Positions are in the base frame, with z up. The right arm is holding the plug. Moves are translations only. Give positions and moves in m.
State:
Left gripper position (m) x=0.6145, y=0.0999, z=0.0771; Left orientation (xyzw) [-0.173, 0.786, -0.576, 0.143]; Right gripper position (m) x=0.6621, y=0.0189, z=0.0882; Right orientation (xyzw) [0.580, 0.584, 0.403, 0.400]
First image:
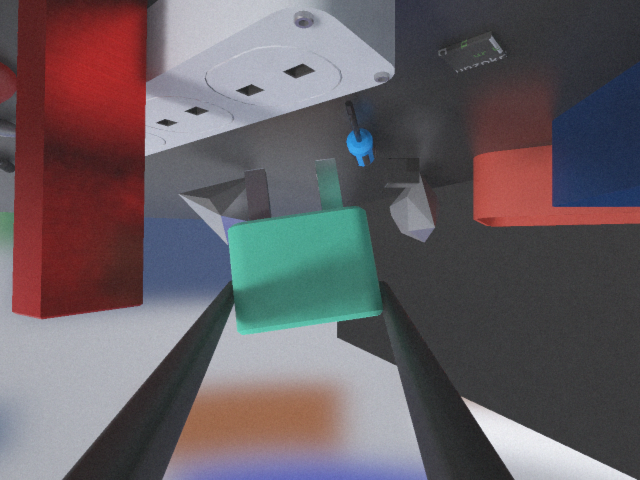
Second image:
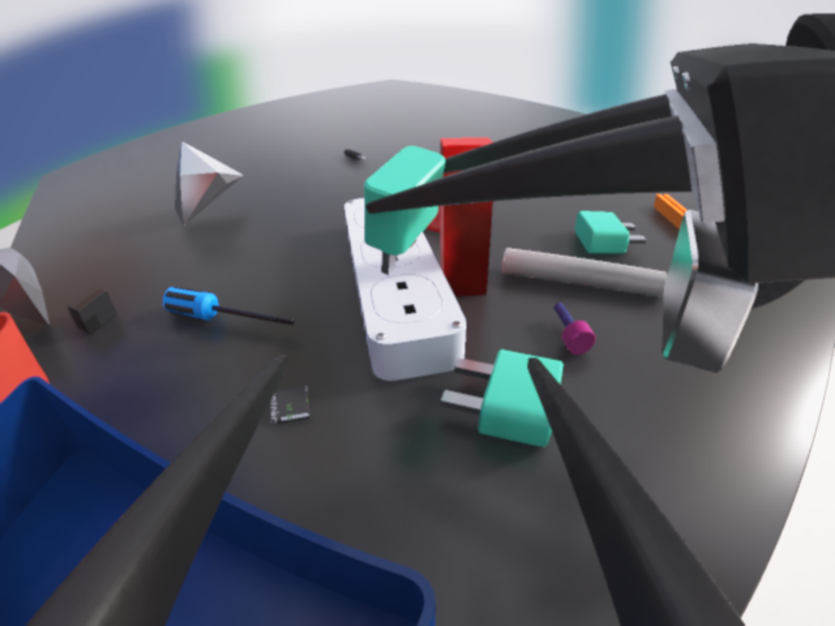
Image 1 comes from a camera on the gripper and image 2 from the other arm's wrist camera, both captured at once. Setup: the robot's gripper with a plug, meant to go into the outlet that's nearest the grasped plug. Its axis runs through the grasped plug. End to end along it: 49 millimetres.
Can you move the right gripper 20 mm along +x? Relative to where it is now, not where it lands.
x=0.0200, y=0.0000, z=0.0000
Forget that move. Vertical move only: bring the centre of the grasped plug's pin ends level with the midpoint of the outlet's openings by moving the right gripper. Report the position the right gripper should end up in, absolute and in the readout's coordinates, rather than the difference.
x=0.6621, y=0.0189, z=0.0611
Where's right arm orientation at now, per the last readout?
[0.580, 0.584, 0.403, 0.400]
